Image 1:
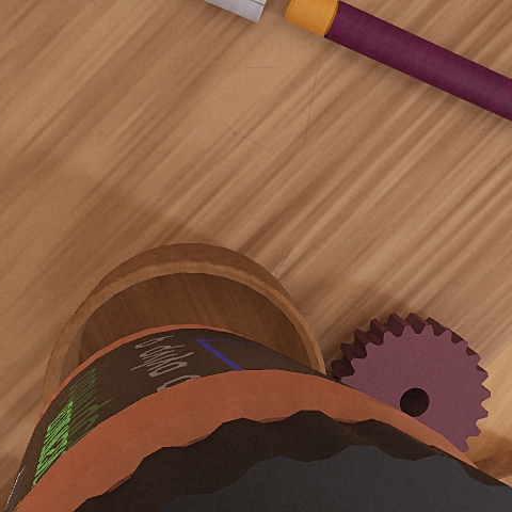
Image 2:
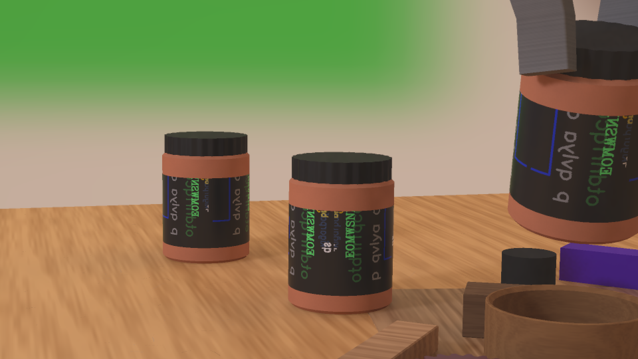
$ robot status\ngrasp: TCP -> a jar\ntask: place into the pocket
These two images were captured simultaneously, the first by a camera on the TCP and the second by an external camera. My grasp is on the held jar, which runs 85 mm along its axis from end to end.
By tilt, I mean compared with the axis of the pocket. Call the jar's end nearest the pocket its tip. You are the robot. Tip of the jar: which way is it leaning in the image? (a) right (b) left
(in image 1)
b

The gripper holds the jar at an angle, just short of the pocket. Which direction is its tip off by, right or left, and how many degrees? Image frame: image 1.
Left, 8.9 degrees

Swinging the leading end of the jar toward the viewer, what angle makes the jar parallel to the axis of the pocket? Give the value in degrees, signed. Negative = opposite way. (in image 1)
10.3

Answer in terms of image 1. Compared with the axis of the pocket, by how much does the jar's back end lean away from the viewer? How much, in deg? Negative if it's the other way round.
-10.3

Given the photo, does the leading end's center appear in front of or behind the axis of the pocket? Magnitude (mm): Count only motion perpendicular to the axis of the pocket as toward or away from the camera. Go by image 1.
in front, 1 mm
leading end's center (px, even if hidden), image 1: (180, 470)
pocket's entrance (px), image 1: (189, 399)
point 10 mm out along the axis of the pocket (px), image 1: (188, 415)
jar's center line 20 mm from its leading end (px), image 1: (196, 506)
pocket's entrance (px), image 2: (568, 302)
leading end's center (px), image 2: (574, 218)
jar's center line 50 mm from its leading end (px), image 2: (587, 113)
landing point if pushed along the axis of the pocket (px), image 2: (571, 302)
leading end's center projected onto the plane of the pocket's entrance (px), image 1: (184, 397)

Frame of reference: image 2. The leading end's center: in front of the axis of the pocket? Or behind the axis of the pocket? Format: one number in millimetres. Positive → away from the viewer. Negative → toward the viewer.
1

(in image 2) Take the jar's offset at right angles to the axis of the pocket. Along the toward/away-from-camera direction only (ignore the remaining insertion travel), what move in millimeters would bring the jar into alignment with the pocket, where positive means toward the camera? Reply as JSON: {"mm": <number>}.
{"mm": 1}
